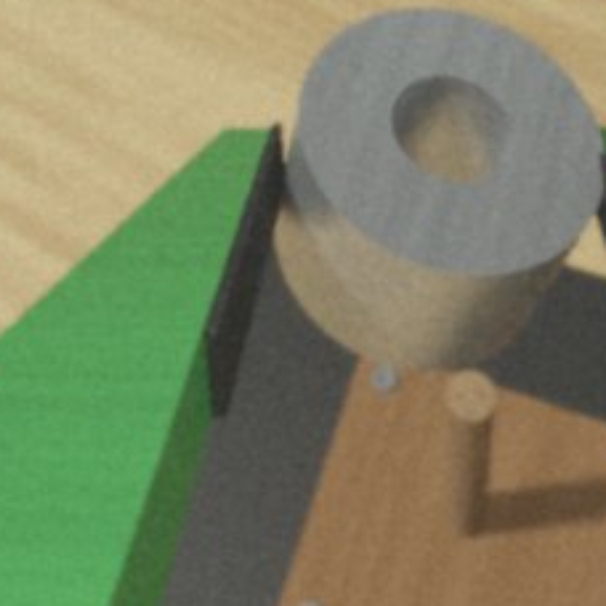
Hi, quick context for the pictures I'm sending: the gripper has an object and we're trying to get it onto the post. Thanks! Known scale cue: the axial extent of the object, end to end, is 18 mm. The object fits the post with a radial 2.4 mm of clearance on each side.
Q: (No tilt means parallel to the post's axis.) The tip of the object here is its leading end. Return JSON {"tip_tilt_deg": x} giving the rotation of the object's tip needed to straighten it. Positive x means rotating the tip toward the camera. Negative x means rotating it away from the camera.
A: {"tip_tilt_deg": -3}
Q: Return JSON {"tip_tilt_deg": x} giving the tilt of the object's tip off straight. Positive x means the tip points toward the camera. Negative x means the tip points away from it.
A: {"tip_tilt_deg": 3}
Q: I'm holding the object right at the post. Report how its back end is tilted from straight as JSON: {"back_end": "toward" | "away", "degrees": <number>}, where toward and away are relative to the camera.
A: {"back_end": "away", "degrees": 3}
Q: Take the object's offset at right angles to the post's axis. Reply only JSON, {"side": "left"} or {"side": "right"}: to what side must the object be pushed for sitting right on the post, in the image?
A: {"side": "right"}
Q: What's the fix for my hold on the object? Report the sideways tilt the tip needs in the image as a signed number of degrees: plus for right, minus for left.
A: 13°
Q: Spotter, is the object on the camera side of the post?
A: No
